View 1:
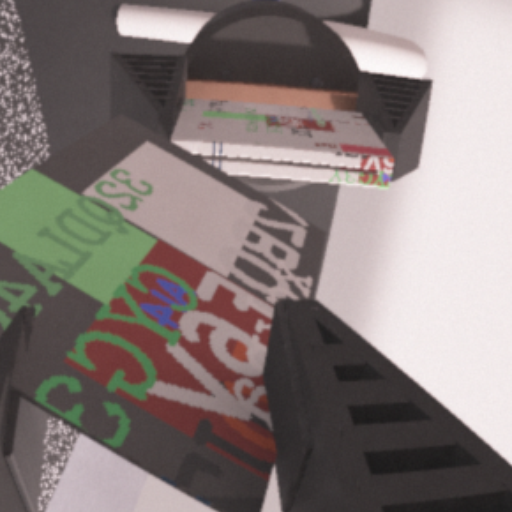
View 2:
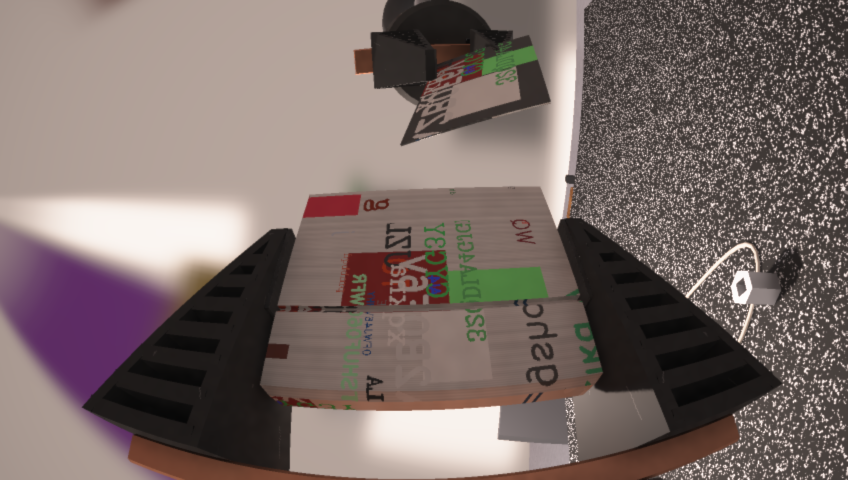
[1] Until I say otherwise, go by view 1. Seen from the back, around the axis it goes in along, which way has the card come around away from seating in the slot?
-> Clockwise

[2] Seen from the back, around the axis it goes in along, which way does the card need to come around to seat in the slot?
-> Counterclockwise

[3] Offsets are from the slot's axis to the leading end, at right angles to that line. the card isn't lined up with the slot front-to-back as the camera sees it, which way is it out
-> forward, toward the camera

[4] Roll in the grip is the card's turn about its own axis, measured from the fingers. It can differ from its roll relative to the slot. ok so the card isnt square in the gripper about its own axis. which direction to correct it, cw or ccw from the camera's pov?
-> ccw

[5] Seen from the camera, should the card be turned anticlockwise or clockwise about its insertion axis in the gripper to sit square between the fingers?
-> Anticlockwise

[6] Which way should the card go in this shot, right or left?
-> It should go right.

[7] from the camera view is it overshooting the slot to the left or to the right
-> to the left

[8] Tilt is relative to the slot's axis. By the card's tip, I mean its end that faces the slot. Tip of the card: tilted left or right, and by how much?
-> Right by 11°

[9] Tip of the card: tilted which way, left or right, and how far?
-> 11° to the right

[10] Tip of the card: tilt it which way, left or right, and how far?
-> 11° to the left

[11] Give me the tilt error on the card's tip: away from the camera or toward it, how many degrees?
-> Away from the camera, 2°
